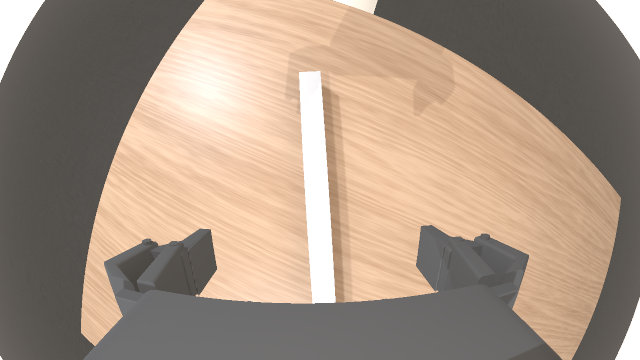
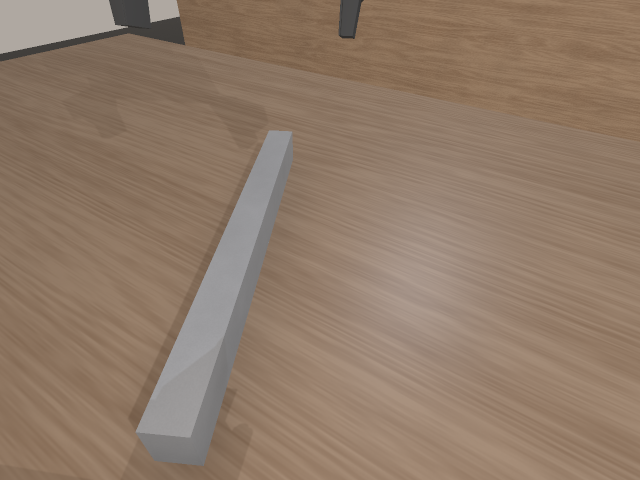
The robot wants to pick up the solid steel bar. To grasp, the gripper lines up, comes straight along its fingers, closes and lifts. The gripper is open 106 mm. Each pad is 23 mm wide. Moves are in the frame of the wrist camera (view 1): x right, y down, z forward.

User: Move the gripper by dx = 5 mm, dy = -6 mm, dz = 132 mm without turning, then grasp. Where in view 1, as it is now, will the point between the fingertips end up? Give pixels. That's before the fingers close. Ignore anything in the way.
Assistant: (323, 208)

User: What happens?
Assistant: It's held firmly, and lifts cleanly.

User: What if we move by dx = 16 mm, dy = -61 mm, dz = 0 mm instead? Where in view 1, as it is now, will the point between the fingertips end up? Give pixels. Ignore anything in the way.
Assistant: (349, 128)

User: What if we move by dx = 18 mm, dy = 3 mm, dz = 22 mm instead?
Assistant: (347, 246)

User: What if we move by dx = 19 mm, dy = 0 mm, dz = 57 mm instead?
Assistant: (343, 229)

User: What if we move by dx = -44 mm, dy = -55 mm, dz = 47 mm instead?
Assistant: (252, 150)
